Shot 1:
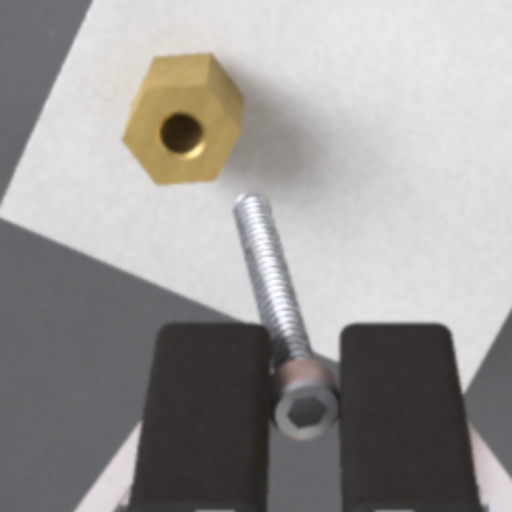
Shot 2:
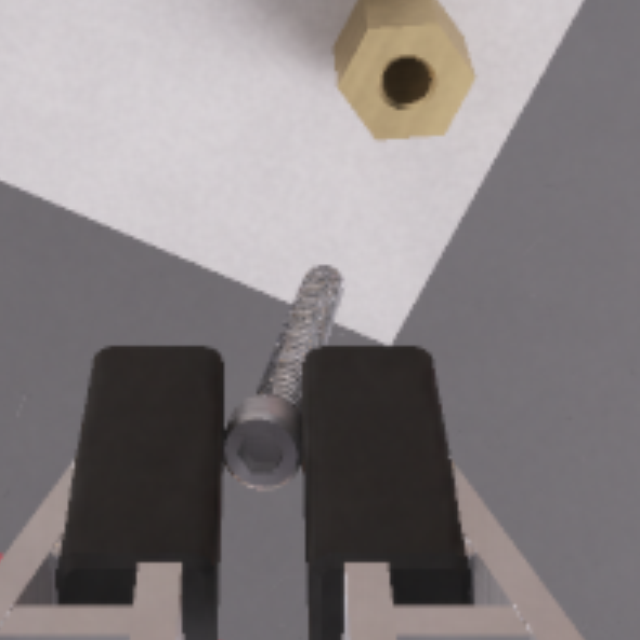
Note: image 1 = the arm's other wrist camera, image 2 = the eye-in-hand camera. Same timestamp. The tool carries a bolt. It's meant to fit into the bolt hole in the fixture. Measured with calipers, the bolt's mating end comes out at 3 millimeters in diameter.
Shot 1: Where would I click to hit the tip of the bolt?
(250, 206)

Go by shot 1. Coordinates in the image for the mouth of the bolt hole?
(180, 135)

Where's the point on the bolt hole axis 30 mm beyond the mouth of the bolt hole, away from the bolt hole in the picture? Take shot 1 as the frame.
(150, 284)

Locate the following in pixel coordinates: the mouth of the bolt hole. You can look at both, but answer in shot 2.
(406, 82)

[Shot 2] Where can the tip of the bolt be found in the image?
(324, 283)

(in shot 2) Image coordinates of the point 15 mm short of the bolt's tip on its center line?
(289, 375)

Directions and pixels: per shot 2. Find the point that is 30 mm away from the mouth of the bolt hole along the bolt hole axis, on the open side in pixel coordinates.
(441, 255)

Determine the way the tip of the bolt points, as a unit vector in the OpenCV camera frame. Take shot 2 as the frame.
[0.17, -0.16, 0.97]

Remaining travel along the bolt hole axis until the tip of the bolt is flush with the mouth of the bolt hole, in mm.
26 mm

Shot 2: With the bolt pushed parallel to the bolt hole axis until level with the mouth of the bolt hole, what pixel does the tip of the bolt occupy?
(314, 132)

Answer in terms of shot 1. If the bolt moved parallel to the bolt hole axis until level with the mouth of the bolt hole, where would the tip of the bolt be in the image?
(259, 91)

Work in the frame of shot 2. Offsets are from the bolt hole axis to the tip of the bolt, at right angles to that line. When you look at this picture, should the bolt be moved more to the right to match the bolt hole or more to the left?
right

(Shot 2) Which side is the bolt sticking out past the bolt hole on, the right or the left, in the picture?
left

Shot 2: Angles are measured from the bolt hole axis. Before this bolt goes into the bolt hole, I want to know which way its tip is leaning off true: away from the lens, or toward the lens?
Away from the lens

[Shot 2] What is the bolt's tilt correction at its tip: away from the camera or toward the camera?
The tip needs 8° toward the camera.

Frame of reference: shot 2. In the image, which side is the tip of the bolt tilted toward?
Right

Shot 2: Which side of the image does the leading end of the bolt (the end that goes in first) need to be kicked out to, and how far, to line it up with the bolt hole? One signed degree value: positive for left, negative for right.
9°

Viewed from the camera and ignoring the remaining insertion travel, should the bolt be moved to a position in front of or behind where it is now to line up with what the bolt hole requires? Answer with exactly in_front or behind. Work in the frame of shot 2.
in_front

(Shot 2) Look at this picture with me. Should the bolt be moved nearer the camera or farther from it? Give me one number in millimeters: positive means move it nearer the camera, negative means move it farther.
+3 mm

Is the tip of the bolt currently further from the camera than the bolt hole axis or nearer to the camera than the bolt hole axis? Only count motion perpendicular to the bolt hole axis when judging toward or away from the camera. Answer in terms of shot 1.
nearer

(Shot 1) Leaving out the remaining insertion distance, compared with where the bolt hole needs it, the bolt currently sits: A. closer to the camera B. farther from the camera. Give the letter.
A
